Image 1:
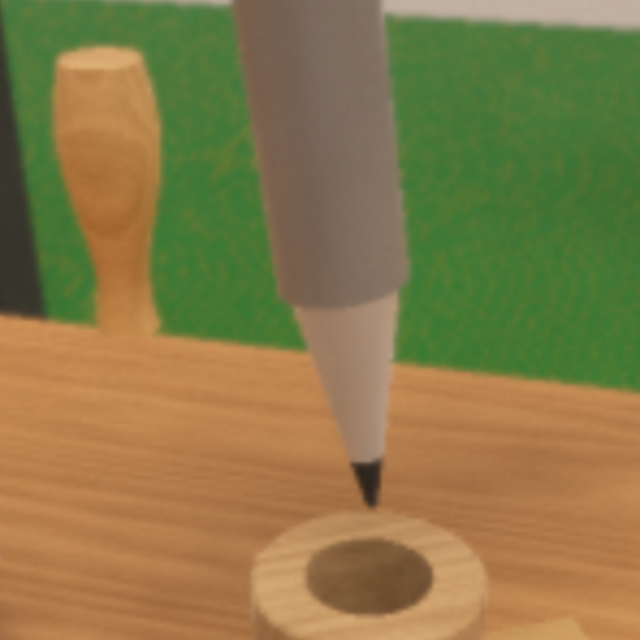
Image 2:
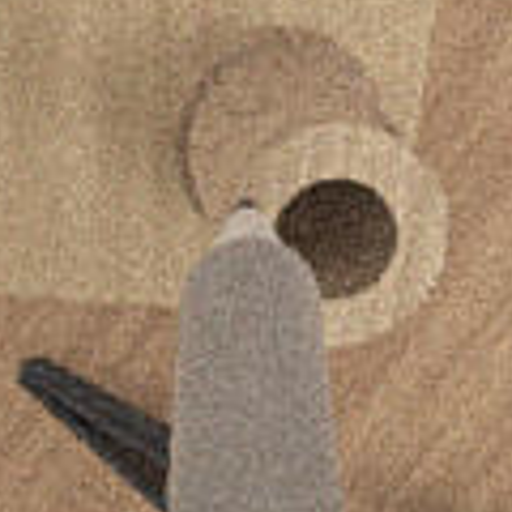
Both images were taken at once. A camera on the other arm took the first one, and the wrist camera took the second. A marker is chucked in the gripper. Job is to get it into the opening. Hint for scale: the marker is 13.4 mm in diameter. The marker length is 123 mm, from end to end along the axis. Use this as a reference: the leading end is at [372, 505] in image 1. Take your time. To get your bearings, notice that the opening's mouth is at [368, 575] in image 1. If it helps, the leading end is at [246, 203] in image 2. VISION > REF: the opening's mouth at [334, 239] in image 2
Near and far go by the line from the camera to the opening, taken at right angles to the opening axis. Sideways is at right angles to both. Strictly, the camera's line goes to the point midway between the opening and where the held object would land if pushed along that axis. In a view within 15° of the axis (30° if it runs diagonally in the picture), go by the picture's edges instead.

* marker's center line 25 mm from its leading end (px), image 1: [345, 295]
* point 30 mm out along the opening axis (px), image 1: [375, 314]
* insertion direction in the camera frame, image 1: [0.00, 0.78, 0.62]
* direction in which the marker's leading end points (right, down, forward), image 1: [0.14, 0.80, 0.58]
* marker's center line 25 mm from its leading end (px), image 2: [248, 296]
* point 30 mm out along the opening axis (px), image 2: [381, 326]
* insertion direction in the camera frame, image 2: [0.01, -0.40, 0.92]
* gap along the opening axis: 1.7 mm
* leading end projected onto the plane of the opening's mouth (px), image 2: [244, 199]
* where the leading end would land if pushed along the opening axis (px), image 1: [371, 517]
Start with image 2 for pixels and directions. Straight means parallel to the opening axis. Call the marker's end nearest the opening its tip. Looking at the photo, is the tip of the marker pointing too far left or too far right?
It's pointing too far right.
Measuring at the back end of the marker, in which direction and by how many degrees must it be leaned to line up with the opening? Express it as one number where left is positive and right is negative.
-7°
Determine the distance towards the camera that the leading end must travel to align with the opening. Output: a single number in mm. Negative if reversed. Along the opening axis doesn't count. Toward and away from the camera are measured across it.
-8.7
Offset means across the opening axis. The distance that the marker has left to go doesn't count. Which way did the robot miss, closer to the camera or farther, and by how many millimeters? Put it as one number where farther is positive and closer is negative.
-8.7 mm
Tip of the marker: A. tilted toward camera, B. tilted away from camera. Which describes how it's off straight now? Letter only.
A
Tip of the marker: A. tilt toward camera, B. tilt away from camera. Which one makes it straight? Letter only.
B
